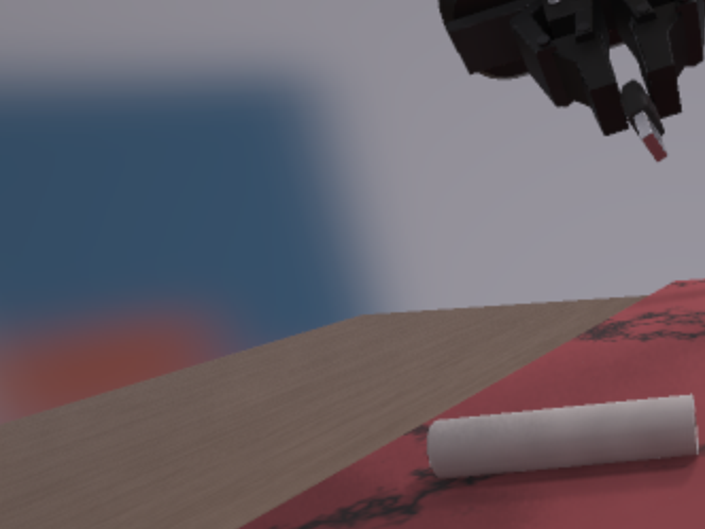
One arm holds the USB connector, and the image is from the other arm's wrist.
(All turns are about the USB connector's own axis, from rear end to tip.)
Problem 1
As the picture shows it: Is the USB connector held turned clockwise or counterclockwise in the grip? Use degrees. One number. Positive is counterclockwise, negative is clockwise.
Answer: 17
